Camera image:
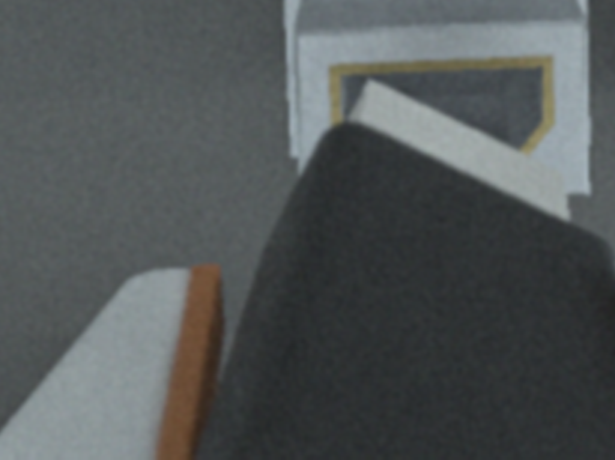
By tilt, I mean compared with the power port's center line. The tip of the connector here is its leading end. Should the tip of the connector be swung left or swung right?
It should be swung left.
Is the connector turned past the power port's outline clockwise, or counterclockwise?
clockwise
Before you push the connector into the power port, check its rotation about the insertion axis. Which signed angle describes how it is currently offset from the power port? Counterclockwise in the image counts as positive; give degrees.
-28°
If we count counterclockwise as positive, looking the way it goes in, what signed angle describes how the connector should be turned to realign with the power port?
28°
